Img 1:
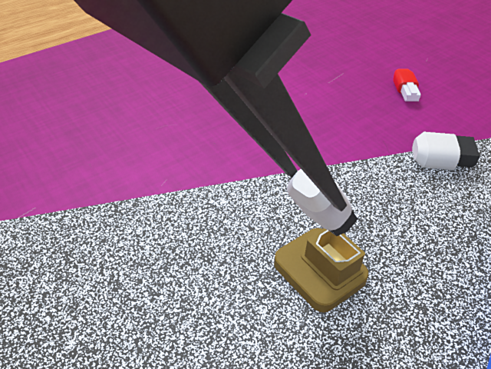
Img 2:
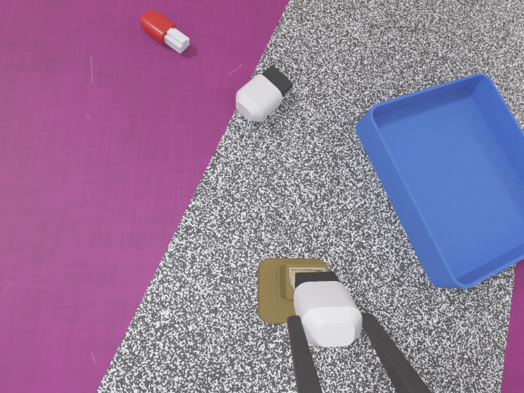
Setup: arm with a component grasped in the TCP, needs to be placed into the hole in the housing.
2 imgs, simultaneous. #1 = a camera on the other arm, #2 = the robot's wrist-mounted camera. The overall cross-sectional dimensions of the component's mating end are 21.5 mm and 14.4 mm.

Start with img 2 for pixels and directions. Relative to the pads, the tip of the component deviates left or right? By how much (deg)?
0 deg
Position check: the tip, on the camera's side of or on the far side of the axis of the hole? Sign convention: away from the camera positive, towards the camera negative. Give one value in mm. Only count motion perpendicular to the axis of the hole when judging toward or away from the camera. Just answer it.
-3.7
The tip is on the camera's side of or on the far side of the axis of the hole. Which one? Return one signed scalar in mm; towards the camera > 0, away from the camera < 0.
3.7
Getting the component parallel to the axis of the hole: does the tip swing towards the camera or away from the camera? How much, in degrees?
towards, 8 deg
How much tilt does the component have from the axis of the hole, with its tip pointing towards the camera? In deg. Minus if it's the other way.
-8
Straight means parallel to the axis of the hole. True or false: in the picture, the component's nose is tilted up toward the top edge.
True
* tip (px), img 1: (335, 219)
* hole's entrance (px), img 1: (336, 246)
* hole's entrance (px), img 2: (307, 281)
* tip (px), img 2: (314, 283)
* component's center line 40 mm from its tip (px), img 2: (333, 330)
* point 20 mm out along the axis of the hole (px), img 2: (319, 280)
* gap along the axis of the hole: 21.2 mm
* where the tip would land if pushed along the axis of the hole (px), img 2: (302, 283)
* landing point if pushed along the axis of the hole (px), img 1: (329, 243)
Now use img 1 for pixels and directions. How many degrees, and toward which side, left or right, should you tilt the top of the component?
22 degrees, right
